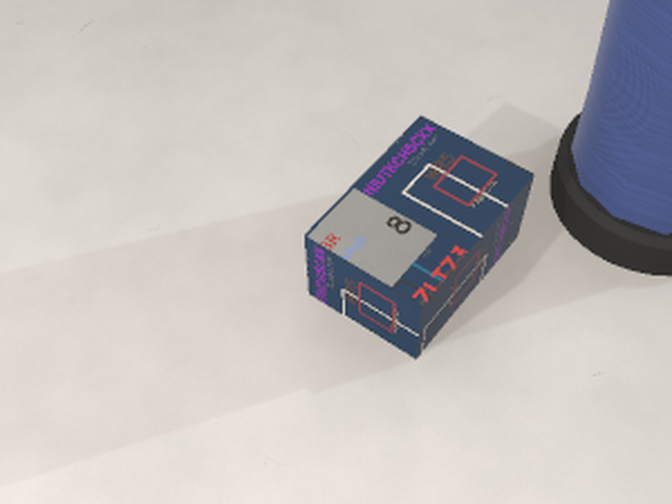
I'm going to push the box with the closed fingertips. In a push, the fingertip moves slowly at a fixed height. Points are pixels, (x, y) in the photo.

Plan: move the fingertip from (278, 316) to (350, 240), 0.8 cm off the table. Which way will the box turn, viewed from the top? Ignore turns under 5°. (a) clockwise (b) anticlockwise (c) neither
a
